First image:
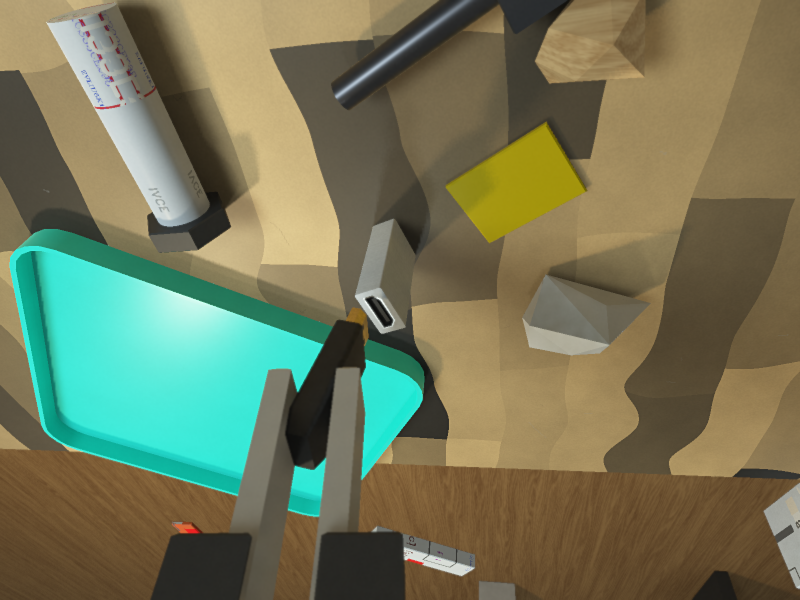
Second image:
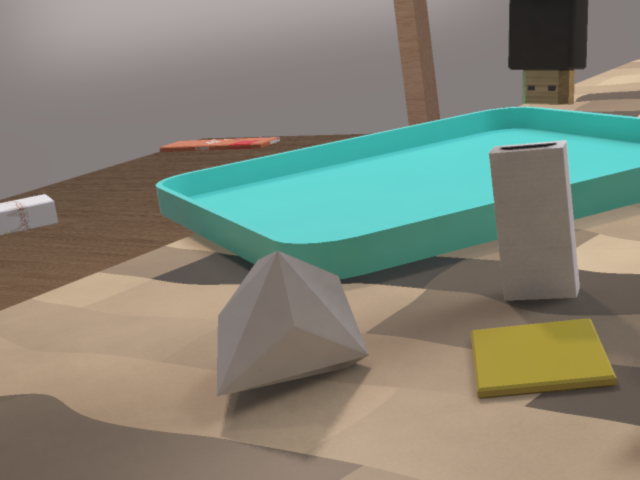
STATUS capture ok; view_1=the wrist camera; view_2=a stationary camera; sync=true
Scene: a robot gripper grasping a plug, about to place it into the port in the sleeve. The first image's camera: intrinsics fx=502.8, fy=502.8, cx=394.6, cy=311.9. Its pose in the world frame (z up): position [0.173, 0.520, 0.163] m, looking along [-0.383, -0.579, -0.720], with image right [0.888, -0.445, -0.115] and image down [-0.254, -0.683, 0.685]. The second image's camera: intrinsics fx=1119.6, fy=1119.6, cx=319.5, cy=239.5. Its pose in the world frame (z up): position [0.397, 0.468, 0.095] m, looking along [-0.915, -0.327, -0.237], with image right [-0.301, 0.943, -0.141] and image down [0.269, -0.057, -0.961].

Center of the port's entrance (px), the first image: (380, 311)
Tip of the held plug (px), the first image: (361, 324)
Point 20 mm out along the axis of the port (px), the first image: (372, 355)
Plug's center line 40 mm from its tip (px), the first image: (313, 424)
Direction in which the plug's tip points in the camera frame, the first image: [0.26, -0.64, 0.72]
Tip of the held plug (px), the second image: (545, 104)
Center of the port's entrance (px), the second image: (527, 146)
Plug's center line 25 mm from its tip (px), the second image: (548, 7)
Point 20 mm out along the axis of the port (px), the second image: (520, 71)
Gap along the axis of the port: 10.4 mm
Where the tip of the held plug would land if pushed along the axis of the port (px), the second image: (549, 143)
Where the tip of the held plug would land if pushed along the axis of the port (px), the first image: (366, 302)

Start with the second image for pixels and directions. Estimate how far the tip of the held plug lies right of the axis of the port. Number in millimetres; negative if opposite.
+5.7

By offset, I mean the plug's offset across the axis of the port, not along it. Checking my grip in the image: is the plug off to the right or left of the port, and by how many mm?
Right, 5.7 mm

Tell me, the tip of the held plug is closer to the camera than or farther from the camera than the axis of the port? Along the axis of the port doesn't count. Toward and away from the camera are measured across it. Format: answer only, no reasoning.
Farther

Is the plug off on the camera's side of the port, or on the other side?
the other side

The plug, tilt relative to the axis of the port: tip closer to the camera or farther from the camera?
Closer

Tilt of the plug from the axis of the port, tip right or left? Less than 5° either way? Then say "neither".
Left

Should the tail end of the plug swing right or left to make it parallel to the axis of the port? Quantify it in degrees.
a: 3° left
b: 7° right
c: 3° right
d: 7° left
d

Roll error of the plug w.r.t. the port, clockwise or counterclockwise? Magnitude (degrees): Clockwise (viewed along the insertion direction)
Clockwise, 25°

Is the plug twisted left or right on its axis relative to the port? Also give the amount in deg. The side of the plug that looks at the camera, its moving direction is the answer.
Left, 25°

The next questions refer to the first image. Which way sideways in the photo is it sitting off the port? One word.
left
